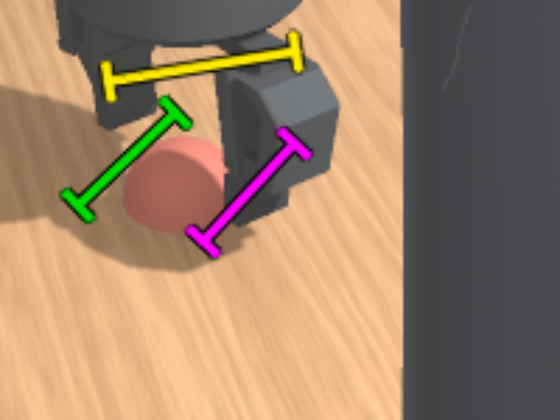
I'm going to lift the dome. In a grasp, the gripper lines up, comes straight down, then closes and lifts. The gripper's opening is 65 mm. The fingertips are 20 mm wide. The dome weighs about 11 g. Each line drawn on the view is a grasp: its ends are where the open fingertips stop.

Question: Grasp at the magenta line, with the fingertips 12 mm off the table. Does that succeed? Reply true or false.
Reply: false
